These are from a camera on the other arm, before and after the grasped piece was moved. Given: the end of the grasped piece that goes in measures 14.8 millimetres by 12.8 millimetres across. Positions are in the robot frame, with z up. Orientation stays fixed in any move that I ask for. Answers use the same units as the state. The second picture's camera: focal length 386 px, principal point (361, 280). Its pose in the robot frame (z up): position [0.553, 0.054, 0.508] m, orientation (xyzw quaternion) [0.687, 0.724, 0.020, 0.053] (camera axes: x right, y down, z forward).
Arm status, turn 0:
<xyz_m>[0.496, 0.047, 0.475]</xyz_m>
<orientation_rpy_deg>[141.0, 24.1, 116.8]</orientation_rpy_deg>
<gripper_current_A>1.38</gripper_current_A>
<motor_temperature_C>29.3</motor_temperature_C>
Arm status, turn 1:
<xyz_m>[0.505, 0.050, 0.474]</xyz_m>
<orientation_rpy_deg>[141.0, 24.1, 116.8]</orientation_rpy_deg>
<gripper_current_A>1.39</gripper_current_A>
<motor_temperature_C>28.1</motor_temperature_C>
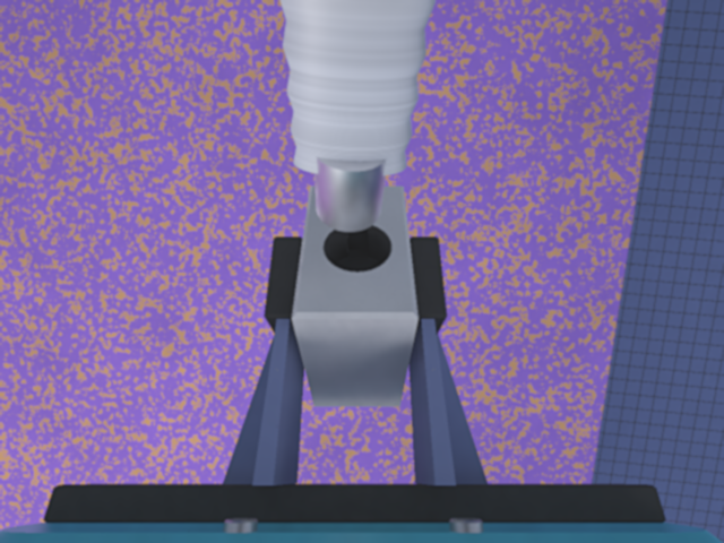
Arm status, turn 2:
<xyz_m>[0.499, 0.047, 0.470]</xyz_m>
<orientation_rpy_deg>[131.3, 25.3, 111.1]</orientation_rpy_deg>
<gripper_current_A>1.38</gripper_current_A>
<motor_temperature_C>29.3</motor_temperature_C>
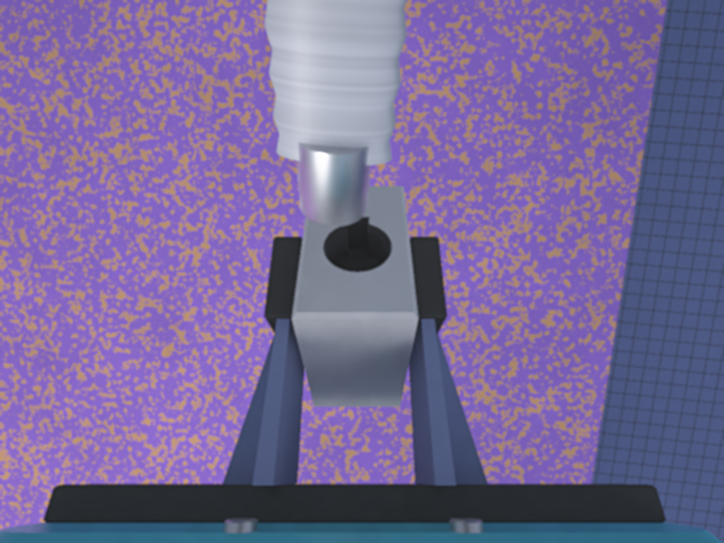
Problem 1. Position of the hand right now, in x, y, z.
[0.499, 0.047, 0.470]
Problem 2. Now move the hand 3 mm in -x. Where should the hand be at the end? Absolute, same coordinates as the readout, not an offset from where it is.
[0.496, 0.047, 0.470]
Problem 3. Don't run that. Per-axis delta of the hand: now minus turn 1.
[-0.006, -0.003, -0.004]
